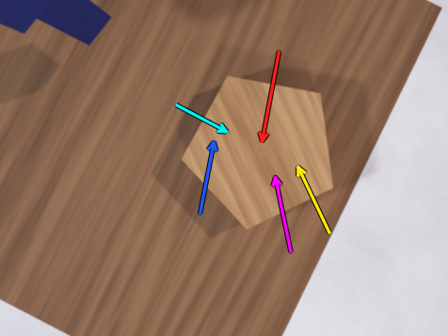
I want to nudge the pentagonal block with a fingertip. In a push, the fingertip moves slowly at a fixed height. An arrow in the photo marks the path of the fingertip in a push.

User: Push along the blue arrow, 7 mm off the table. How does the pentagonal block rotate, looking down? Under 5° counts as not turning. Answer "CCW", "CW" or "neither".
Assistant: CW
